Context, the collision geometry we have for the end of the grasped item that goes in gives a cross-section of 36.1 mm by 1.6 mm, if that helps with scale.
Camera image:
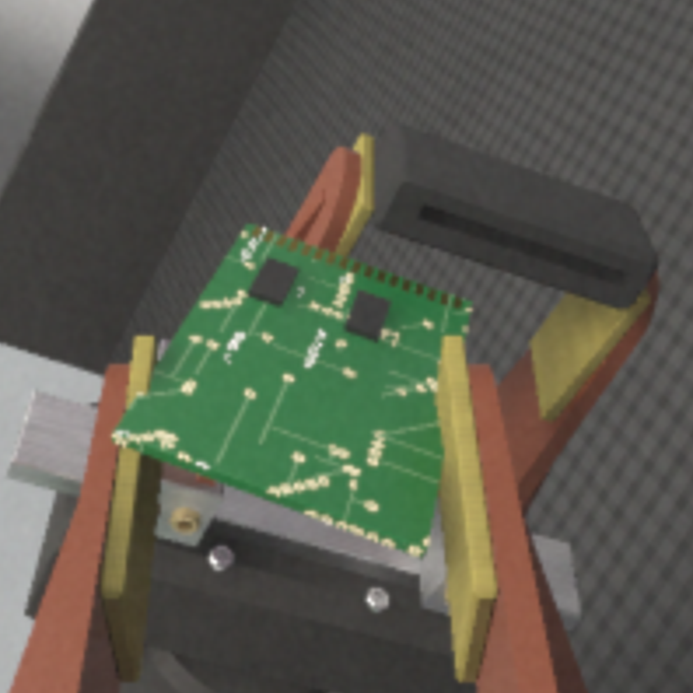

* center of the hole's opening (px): x=527, y=247
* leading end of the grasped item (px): x=357, y=265
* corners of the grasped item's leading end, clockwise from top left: x=248, y=222, x=472, y=301, x=468, y=309, x=245, y=231
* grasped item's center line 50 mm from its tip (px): x=280, y=460
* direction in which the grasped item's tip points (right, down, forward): [0.21, -0.34, 0.92]
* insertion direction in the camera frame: [0.00, -0.49, 0.87]
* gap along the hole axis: 7 mm
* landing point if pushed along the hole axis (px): x=355, y=240
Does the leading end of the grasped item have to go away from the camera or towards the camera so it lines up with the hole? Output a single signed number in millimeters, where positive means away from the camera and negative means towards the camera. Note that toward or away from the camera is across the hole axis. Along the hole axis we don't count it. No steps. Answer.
+7
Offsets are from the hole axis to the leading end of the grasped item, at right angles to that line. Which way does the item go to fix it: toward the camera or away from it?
Away from the camera, 7 mm.
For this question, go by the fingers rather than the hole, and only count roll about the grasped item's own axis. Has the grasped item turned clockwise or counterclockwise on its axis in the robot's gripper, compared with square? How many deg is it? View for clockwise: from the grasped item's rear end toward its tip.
clockwise, 15°
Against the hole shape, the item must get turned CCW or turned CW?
CW
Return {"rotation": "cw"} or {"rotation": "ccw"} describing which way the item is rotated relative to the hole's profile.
{"rotation": "ccw"}
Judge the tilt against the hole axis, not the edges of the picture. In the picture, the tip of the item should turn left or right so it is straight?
left
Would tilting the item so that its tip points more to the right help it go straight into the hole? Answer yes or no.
no
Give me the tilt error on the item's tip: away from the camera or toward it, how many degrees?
Away from the camera, 11°
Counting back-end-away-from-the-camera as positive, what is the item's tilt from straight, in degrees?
-11 degrees
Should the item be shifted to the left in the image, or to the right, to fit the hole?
It should be shifted to the right.
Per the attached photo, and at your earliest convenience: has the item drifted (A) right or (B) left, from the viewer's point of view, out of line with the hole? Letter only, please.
B
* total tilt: 16°
